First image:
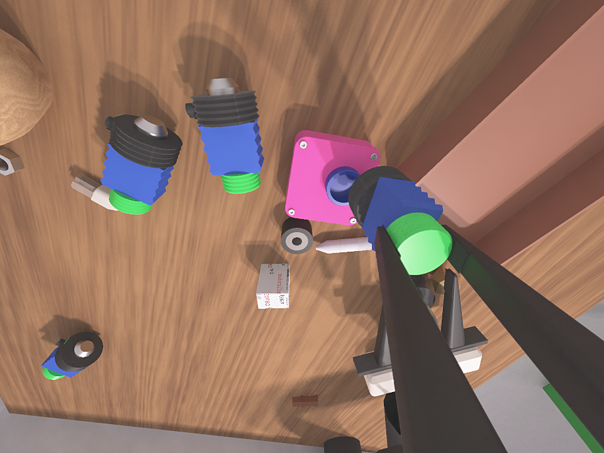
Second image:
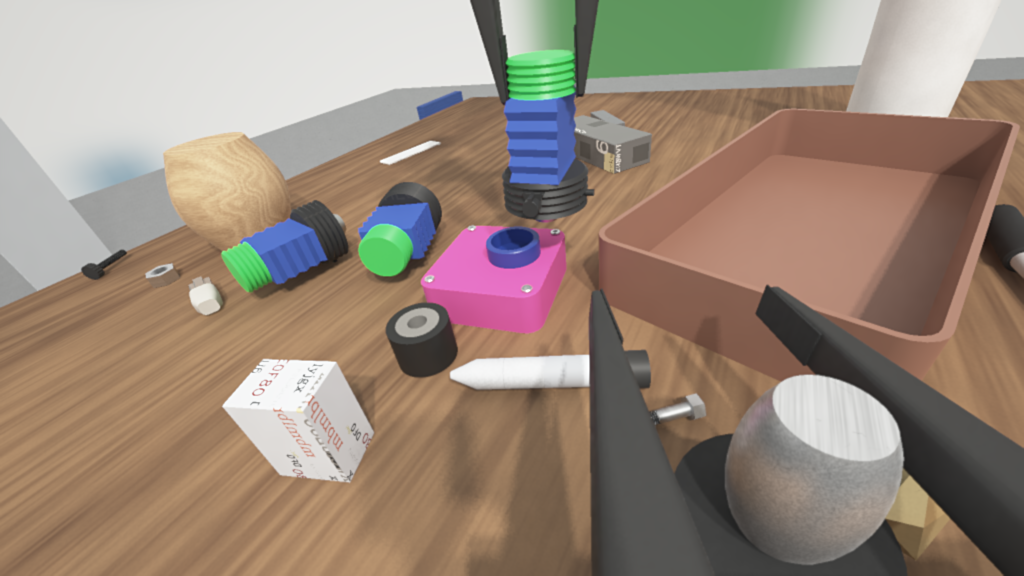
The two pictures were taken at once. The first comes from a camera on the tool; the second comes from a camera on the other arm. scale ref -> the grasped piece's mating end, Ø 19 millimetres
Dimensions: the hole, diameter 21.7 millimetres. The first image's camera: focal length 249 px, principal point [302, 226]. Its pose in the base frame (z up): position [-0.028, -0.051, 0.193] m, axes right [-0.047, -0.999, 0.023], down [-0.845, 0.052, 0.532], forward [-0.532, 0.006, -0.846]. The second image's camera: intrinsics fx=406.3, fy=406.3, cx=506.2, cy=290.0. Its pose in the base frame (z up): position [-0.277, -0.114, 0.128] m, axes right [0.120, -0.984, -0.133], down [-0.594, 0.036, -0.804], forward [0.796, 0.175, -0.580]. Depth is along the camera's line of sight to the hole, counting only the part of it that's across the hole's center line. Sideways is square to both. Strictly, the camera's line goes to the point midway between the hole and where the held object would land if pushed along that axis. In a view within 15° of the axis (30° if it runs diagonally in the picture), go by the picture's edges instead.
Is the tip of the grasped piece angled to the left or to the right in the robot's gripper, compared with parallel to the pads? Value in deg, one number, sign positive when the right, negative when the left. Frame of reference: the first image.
-3

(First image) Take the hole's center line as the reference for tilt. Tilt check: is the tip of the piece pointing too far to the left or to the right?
left

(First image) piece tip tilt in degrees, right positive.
-2

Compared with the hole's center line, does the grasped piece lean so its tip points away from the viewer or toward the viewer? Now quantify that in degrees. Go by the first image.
toward, 1 degree

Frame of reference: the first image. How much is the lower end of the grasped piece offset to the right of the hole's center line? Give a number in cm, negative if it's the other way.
1.66
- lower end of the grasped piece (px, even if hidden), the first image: [374, 190]
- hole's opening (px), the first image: [345, 189]
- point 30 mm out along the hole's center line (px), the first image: [353, 209]
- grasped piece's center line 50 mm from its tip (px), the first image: [405, 231]
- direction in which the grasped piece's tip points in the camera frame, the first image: [-0.07, -0.53, 0.84]
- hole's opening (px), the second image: [512, 239]
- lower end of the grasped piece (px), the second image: [546, 216]
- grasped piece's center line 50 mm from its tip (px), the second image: [542, 105]
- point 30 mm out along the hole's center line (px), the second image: [503, 181]
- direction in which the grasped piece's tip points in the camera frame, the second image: [0.09, 0.80, 0.59]
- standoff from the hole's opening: 0.98 cm
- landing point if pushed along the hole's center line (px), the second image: [547, 234]
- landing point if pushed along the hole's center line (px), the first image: [370, 184]

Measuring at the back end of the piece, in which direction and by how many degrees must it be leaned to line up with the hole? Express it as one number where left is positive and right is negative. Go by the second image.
+3°
